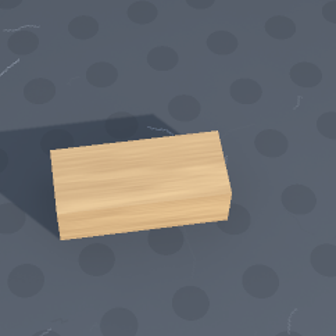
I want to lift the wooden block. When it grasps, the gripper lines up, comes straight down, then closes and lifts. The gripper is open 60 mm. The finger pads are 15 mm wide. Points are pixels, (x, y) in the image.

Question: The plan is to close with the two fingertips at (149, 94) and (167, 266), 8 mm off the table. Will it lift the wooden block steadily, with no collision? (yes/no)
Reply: yes
